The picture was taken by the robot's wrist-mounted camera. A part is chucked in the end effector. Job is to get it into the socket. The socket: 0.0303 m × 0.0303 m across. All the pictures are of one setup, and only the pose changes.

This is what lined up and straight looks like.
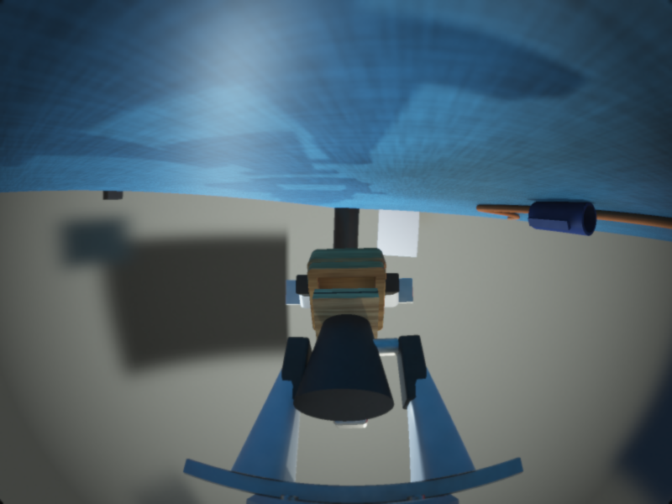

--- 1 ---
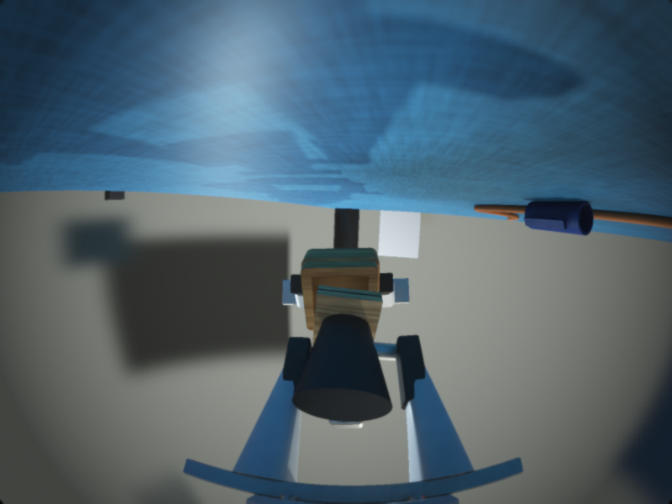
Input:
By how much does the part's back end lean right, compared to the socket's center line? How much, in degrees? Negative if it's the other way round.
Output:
0.4
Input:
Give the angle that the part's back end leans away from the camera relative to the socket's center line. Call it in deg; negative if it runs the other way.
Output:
0.2
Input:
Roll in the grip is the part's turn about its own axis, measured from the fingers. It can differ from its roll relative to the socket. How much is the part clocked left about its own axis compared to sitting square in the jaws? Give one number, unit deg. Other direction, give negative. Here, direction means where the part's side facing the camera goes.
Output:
-8.7
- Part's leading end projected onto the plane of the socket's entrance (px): [346, 302]
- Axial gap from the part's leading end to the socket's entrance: 10.9 mm

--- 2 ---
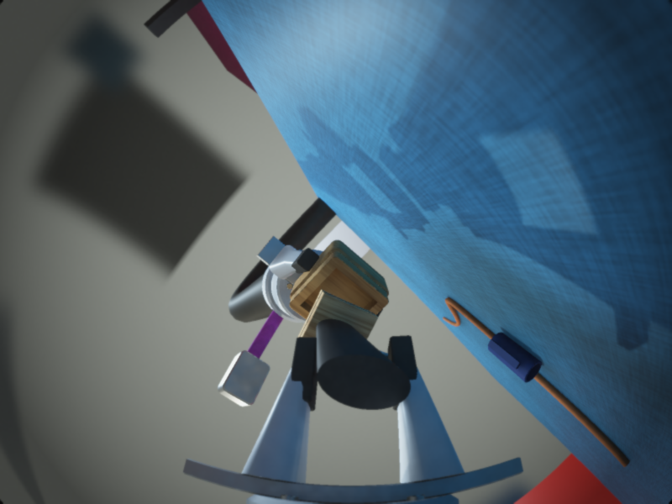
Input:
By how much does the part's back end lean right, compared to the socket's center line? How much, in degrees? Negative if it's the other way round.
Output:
11.7
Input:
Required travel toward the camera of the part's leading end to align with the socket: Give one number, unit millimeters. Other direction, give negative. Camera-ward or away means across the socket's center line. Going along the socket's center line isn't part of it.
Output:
6.2
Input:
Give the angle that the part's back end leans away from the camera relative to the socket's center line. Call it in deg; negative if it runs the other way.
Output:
-16.4
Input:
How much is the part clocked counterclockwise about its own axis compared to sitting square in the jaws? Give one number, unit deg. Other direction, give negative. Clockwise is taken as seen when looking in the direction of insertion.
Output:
-28.0
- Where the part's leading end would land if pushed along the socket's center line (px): [335, 313]
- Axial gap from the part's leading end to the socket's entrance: 12.3 mm

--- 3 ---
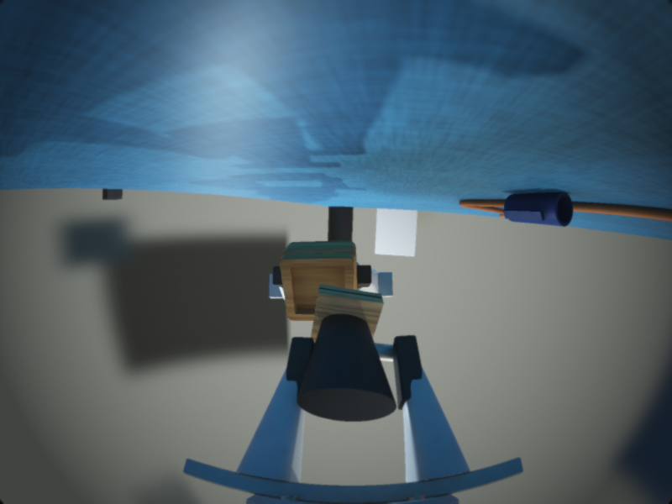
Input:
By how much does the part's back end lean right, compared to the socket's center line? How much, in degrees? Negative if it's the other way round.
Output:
2.4
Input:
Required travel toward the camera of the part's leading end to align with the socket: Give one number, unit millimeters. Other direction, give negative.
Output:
0.2
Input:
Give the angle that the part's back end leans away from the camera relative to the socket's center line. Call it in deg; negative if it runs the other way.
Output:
-0.3
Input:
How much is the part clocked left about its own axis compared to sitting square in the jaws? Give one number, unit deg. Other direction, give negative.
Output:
-12.7
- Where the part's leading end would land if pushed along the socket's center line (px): [345, 296]
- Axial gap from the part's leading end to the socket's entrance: 17.2 mm

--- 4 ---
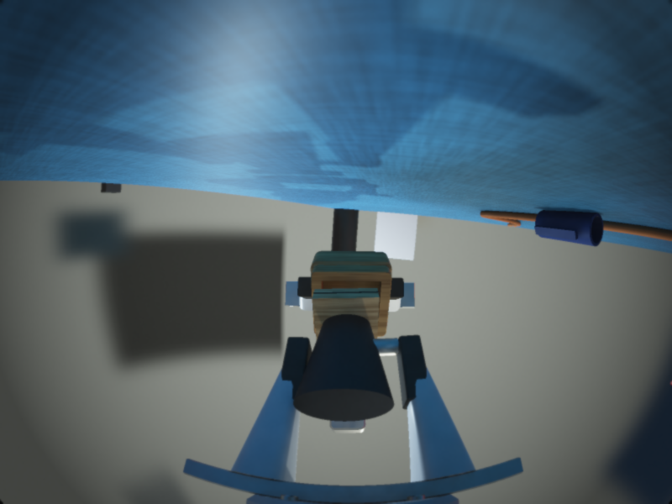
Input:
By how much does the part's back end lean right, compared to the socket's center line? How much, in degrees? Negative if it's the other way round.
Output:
-0.1
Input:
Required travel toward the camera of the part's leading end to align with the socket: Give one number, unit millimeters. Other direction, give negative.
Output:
0.0
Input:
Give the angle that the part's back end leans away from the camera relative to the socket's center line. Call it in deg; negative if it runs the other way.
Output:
0.2
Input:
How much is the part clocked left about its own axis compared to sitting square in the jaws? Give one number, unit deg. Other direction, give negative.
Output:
0.0
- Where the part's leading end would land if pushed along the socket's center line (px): [346, 307]
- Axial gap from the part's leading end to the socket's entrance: 5.9 mm

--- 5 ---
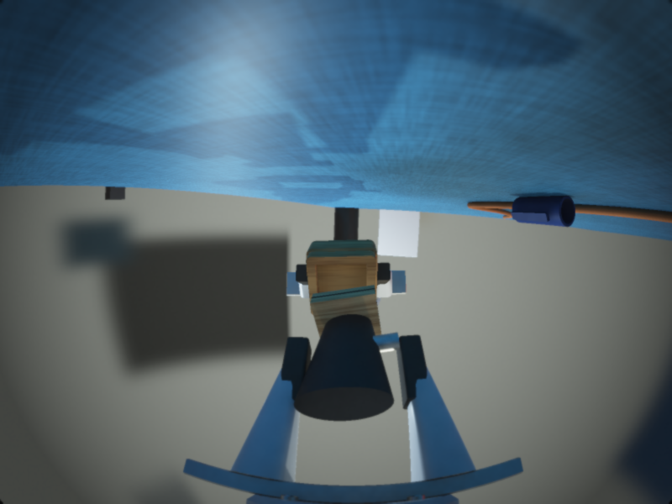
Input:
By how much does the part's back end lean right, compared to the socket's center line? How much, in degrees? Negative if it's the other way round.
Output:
-0.9
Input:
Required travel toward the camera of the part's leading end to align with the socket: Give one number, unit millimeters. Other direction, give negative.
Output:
0.5
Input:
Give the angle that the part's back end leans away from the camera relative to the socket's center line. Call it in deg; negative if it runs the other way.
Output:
-0.7
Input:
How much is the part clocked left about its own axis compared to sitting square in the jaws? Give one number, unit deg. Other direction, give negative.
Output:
8.9
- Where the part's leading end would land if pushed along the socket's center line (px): [349, 289]
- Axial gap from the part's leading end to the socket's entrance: 26.5 mm
